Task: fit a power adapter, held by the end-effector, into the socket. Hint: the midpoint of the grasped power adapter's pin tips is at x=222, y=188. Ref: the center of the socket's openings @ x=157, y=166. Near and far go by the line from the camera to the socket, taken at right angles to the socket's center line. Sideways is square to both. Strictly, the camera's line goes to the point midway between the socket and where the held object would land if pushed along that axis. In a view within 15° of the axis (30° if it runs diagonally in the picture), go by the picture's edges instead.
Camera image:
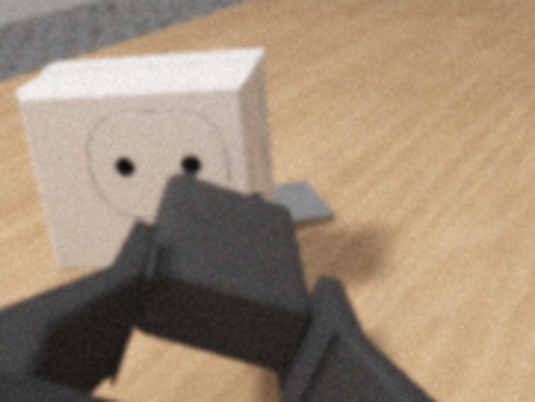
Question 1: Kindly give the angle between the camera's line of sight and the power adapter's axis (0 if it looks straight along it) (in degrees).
23°

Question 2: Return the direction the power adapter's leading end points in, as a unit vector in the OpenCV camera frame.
[0.00, -0.43, 0.90]

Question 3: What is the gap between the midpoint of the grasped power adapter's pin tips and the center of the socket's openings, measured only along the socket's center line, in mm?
4.5 mm

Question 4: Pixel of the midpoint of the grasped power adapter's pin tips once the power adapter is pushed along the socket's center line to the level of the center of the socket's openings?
x=225, y=181

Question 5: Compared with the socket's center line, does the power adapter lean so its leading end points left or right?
left

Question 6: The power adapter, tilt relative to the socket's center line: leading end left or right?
left

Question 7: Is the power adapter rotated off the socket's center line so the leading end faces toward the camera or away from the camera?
away

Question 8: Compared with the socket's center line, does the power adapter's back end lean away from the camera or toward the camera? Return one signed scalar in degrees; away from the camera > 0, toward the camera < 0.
-6

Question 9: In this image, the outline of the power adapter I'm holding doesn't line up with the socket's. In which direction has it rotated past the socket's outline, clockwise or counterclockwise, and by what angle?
Clockwise, 25°.

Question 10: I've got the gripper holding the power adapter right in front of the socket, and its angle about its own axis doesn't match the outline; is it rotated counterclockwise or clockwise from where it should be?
It's rotated 25° clockwise from where it should be.

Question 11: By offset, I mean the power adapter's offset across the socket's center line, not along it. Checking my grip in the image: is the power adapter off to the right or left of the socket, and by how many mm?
Right, 18.1 mm

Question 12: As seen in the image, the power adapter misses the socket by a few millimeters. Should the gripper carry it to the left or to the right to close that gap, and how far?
To the left, 18.1 mm

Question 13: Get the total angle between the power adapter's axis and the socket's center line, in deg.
11°
